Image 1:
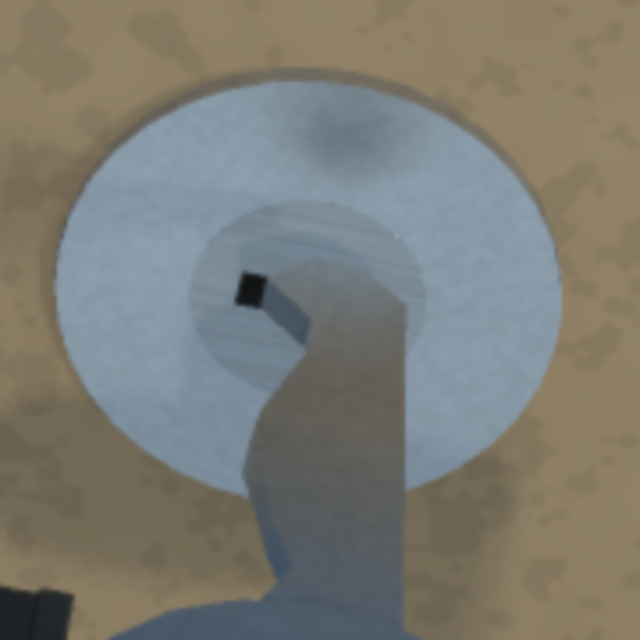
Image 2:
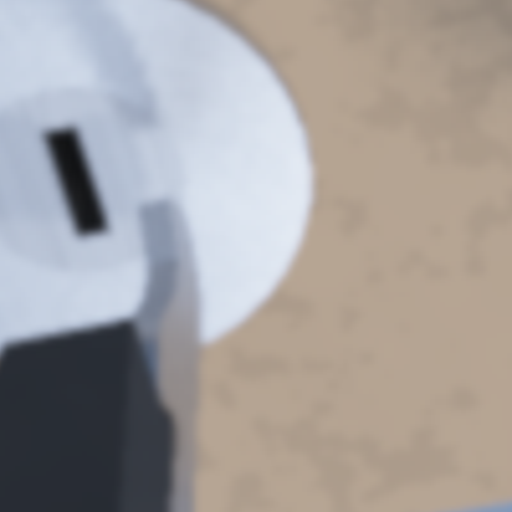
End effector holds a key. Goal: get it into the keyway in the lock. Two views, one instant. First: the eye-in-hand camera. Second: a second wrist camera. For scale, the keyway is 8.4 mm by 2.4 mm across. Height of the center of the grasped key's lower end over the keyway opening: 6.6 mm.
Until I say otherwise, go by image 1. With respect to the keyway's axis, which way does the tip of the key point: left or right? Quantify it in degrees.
left, 0.3°
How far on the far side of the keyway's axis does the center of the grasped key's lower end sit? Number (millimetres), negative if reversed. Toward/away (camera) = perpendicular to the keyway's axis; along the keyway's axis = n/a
-6.3
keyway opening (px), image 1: [307, 301]
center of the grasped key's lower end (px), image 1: [332, 275]
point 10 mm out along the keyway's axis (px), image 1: [300, 403]
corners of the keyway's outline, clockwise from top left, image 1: [241, 270], [381, 299], [372, 331], [233, 303]
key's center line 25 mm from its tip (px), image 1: [318, 565]
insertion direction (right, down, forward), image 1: [0.05, -0.45, 0.89]
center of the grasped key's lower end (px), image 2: [171, 224]
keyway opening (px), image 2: [76, 181]
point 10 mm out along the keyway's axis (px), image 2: [64, 270]
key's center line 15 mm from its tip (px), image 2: [162, 372]
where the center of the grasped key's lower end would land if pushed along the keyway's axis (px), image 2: [176, 166]
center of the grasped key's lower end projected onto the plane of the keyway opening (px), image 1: [336, 211]
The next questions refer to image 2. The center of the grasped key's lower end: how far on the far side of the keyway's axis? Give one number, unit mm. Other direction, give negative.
-1.9
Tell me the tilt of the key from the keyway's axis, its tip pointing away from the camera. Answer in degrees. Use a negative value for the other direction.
-0.2
